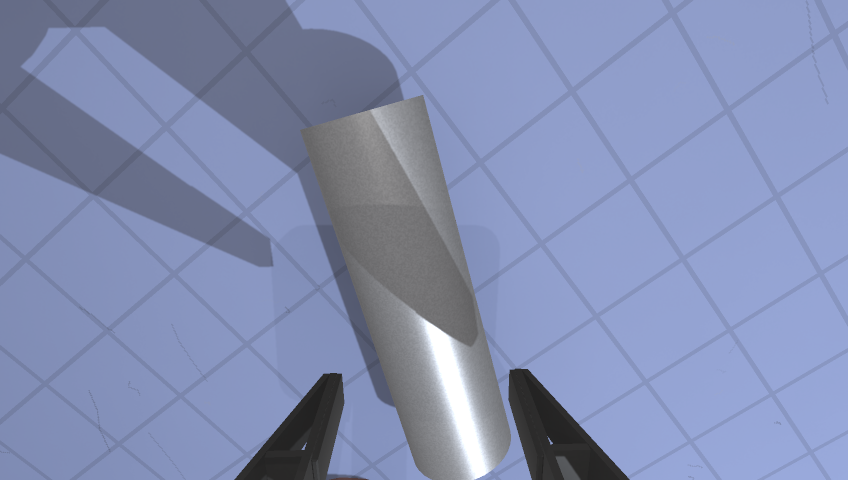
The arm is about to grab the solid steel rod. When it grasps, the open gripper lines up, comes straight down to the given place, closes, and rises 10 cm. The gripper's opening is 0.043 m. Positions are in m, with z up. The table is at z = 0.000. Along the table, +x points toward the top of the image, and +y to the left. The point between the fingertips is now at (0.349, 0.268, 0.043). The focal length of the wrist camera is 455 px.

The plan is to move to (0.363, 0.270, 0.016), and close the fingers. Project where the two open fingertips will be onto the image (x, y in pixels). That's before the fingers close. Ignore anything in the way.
(348, 296) and (488, 293)

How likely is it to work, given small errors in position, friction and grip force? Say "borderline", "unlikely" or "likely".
borderline
